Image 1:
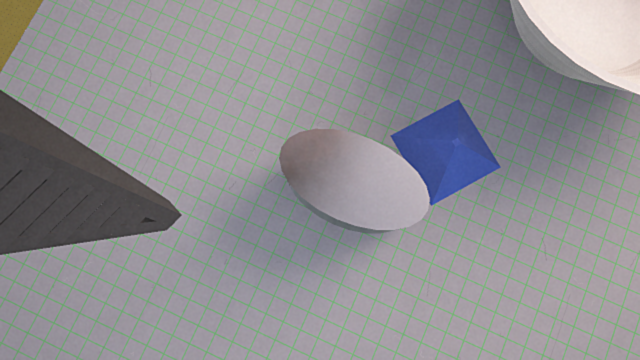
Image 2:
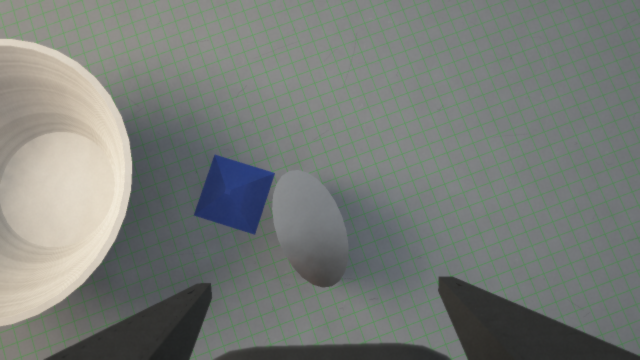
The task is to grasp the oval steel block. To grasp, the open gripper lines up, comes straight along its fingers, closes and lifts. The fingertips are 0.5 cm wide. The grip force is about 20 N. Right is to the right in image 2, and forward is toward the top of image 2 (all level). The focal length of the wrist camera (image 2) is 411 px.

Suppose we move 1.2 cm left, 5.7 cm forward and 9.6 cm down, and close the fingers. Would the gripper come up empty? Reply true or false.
true
